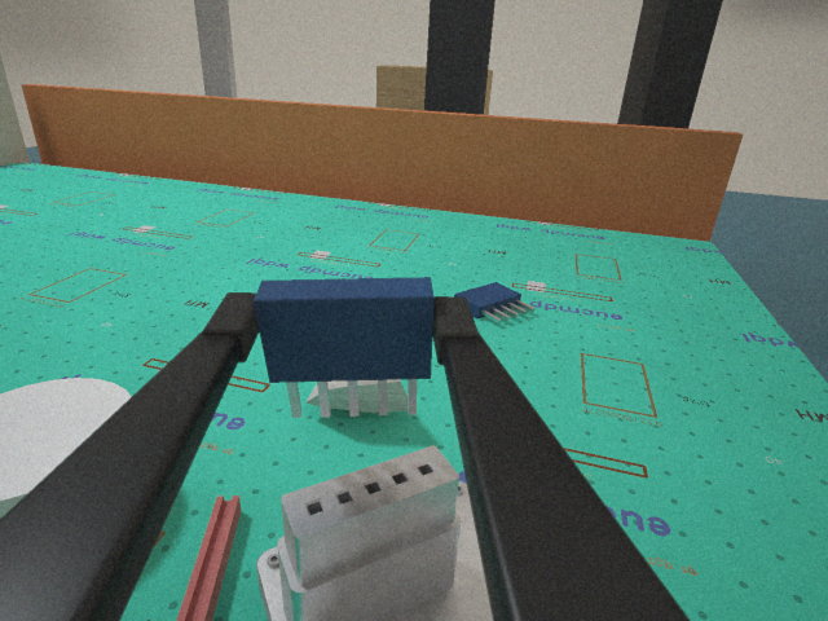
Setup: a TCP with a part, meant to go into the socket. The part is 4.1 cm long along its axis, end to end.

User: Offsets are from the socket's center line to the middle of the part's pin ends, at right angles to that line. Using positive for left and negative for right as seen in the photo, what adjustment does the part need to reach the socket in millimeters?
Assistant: -5.1 mm
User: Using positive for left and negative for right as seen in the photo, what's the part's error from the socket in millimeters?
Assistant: +5.1 mm
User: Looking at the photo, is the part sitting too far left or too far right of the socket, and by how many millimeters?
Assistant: Too far left, 5.1 mm
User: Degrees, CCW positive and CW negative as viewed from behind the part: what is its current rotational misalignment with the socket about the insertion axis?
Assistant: -25°
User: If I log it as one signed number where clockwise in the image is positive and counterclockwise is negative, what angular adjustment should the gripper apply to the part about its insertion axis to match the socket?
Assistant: -25°
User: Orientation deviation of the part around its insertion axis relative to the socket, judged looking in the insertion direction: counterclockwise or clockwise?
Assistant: clockwise
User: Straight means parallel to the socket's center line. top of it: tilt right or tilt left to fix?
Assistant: right
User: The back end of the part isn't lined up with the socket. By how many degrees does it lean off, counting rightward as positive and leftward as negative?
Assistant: -3°
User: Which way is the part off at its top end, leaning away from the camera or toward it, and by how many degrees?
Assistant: Toward the camera, 8°
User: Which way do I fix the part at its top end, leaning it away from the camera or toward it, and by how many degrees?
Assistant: Away from the camera, 8°
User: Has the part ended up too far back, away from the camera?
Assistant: Yes
